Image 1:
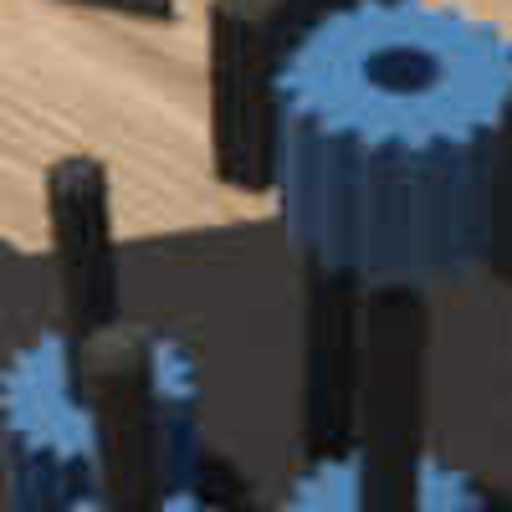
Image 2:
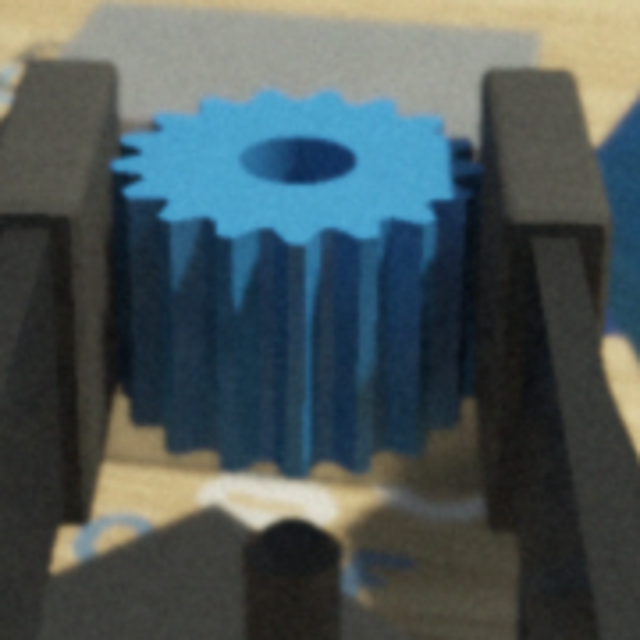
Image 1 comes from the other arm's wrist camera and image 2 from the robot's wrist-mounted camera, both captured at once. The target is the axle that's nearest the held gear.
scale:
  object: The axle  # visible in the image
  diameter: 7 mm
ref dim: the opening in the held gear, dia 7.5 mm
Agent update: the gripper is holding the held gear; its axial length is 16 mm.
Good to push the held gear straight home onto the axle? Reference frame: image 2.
Yes. It's lined up and straight, so push it straight on.
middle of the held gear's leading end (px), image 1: (398, 206)
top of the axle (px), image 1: (395, 298)
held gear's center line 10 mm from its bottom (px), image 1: (401, 124)
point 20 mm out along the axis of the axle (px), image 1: (401, 140)
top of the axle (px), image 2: (292, 532)
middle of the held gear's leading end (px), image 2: (296, 385)
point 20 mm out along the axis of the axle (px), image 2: (294, 274)
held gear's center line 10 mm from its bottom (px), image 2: (297, 250)
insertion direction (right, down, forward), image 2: [-0.02, 0.90, 0.43]
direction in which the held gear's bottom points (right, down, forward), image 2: [-0.02, 0.90, 0.43]
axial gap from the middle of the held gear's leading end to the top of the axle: 0.012 m
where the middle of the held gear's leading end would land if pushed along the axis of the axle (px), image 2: (295, 533)
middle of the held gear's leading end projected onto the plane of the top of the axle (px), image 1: (394, 297)
